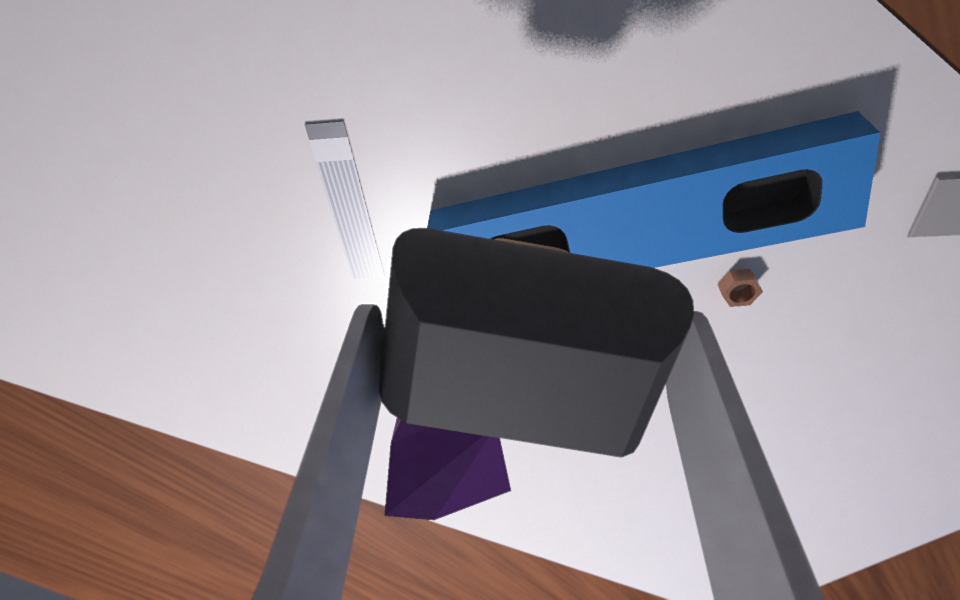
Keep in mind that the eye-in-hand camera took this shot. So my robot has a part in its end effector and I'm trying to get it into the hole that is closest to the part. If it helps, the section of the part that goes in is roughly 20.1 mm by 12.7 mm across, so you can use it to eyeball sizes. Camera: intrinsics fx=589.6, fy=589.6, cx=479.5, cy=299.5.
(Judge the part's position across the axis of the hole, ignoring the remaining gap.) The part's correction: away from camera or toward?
Away from the camera.
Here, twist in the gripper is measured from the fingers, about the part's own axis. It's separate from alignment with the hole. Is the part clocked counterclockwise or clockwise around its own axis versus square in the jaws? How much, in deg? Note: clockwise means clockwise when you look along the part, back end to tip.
Clockwise, 10°
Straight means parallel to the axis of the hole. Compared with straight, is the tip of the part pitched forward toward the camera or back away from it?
The tip is pitched back away from the camera.
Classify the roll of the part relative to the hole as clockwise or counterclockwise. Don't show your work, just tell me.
Clockwise
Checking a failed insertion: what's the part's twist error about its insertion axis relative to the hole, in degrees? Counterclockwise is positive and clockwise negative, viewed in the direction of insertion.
-25°
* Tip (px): [525, 269]
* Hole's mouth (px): [526, 253]
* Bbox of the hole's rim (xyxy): [483, 226, 568, 278]
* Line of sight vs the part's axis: 29°
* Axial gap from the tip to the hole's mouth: 27.5 mm
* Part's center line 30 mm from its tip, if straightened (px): [528, 382]
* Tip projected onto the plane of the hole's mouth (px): [522, 198]
